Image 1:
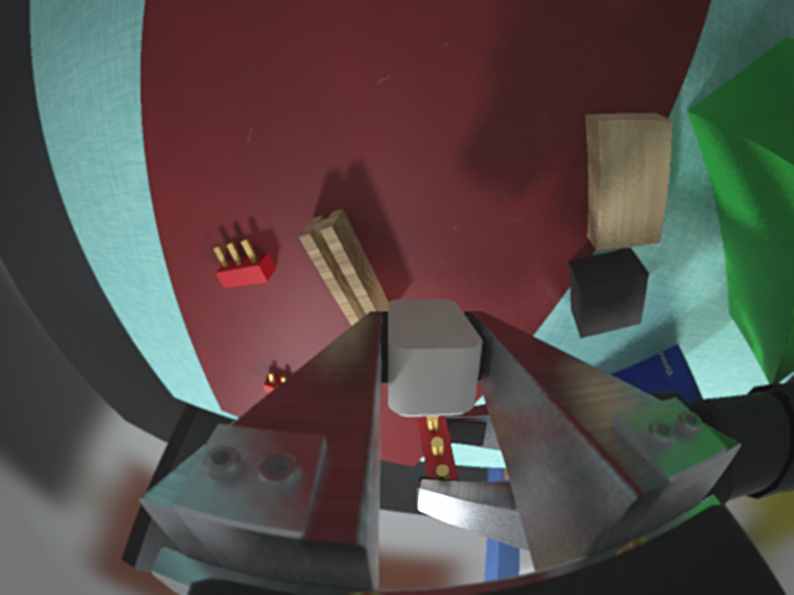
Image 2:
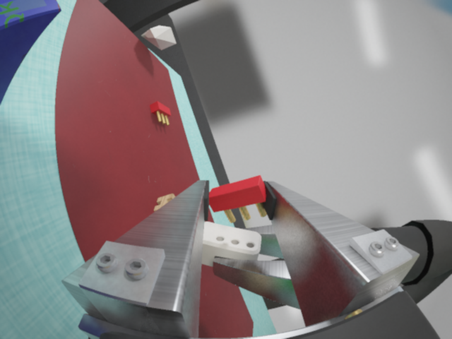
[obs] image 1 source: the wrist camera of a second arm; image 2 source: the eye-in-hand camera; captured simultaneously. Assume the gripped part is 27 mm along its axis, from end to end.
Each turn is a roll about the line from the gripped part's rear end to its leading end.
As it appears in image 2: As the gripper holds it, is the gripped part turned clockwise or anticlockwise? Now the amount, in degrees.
19 deg clockwise
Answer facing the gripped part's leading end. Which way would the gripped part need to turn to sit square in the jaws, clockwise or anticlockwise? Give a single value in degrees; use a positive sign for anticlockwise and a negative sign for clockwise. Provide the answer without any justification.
-19
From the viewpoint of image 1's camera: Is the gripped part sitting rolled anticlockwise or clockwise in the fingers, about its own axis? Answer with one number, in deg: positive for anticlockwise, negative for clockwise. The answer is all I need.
+19
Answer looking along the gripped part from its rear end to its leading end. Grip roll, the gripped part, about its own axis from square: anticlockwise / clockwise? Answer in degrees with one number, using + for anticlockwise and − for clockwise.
-19
